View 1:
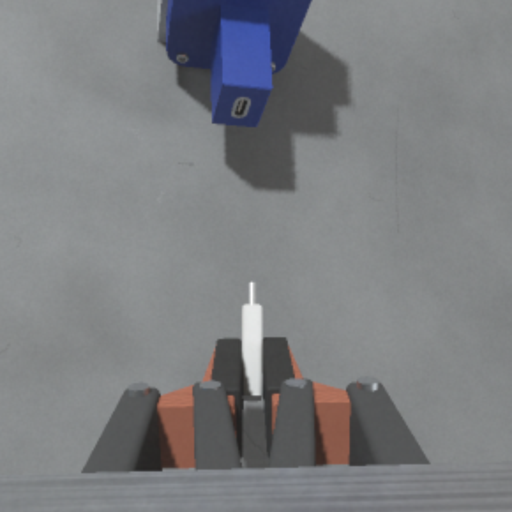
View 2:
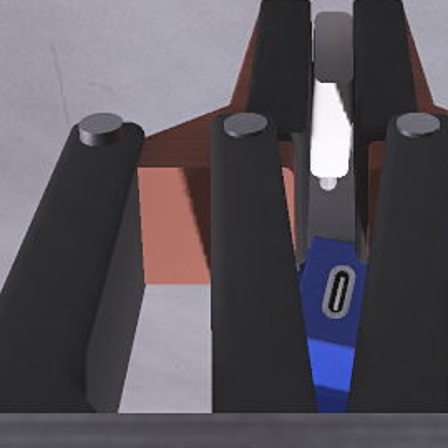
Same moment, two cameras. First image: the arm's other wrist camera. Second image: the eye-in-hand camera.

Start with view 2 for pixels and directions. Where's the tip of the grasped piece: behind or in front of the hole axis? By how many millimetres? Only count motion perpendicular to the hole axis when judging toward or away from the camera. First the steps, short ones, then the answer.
View 2: leading end at [328, 165], hole at [339, 291]
View 1: leading end at [252, 286], hole at [240, 107]
Let g be the gap along the axis, d the offset away from view 2's camera, and s the offset to the right in view 2
s ≈ -1.5 mm
In view 2 it looks 18.0 mm out along the axis: 0.4 g + 0.92 d + 0.01 s = 18.0
In view 1 it looks 46.1 mm out along the axis: 0.83 g + 0.56 d + 0.01 s = 46.1
Solving: g = 59.9 mm, d = -6.5 mm
So: in front, 6.5 mm

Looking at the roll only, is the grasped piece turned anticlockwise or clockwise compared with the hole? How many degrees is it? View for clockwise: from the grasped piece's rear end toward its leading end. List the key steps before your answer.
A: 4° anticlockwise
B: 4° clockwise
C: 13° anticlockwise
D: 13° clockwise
Across its leading end, its midline runs from [319, 165] to [336, 165]
Matched to the hole, that would run from [319, 163] to [336, 167]
So it's rolled about 13° anticlockwise
So: C

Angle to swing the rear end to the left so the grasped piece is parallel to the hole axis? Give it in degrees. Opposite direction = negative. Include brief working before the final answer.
Leading end at [328, 165]
30 mm back along its center line: [333, 51]
If it were straight, that would be at [325, 49]
The difference has a component of 8.1 px to the right
At about 7.78 px/mm, that's 8.1 / 7.78 = 1.0 mm
Its rear end leans asin(1.0 / 30) = 2° that way, so its leading end points to the left
So: 2
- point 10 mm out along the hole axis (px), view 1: [241, 136]
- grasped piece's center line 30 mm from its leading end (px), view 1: [252, 394]
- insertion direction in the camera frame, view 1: [-0.03, -0.97, 0.23]
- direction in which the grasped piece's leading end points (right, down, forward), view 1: [0.00, -0.97, 0.24]
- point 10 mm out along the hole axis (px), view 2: [338, 268]
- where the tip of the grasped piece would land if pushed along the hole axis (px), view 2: [331, 326]
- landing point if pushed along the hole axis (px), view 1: [245, 94]
